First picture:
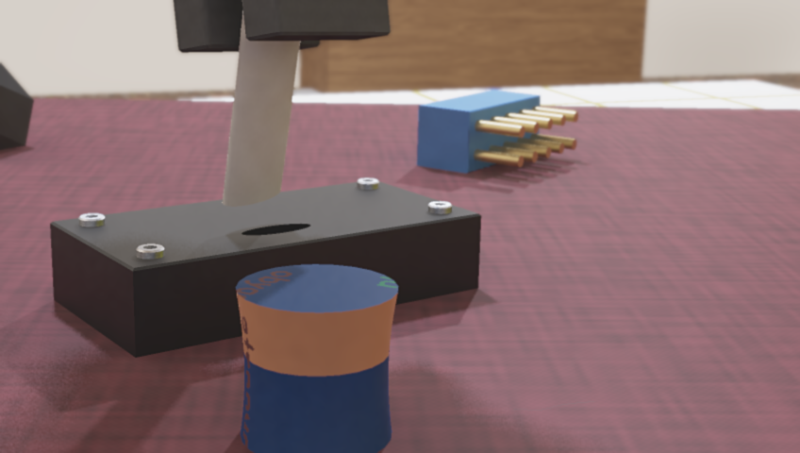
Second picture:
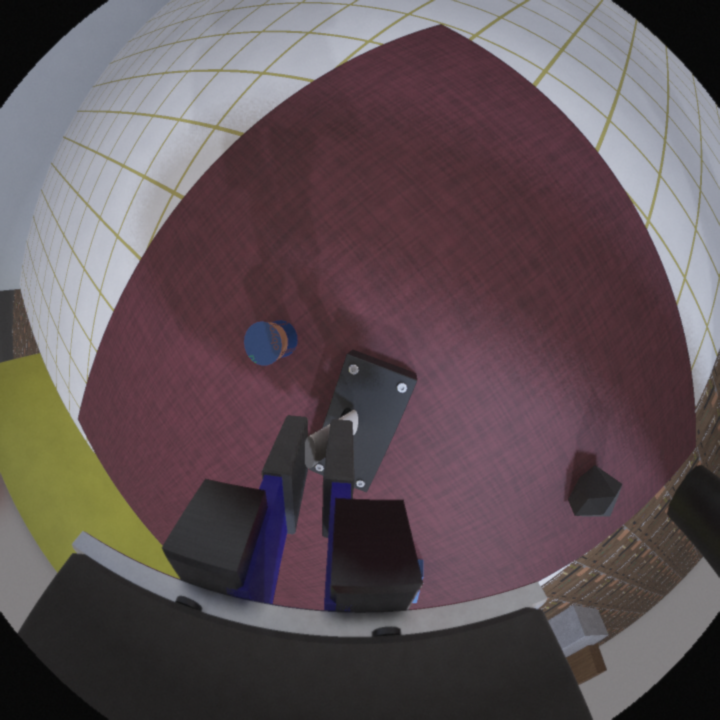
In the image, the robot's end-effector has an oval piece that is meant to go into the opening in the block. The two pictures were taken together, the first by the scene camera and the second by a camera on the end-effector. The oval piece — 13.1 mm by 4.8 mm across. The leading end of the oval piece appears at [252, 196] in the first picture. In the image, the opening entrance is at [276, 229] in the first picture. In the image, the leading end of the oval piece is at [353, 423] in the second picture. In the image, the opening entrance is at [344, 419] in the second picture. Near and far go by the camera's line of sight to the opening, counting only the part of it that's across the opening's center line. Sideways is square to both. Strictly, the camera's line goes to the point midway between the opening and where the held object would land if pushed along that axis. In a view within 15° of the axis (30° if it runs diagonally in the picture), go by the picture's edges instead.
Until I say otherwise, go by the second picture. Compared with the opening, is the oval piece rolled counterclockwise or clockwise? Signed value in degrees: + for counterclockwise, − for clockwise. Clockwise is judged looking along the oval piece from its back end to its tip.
14
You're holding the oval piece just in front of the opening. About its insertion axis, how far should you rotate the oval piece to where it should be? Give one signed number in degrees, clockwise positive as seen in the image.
+14°
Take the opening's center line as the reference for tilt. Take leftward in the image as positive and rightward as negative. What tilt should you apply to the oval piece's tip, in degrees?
14°
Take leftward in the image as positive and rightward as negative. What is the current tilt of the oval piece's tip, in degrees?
-14°
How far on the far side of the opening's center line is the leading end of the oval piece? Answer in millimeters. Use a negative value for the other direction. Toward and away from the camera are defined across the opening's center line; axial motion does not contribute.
-3
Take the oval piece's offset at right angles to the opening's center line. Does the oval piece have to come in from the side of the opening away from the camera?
No
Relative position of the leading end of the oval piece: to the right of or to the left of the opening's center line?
right
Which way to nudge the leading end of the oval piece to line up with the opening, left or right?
left
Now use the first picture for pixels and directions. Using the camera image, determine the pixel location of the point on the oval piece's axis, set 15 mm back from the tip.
[261, 117]
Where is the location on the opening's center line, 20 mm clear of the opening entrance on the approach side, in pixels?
[276, 115]
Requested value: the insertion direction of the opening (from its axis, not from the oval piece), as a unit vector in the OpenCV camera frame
[-0.02, 0.97, 0.25]
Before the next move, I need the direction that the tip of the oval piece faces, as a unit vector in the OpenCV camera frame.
[-0.16, 0.88, 0.44]
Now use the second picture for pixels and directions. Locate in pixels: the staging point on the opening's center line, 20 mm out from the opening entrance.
[334, 437]
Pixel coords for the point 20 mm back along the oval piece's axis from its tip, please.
[332, 437]
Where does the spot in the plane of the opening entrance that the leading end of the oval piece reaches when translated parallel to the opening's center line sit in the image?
[355, 418]
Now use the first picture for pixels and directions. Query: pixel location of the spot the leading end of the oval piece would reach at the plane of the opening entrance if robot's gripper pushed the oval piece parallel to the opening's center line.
[252, 225]
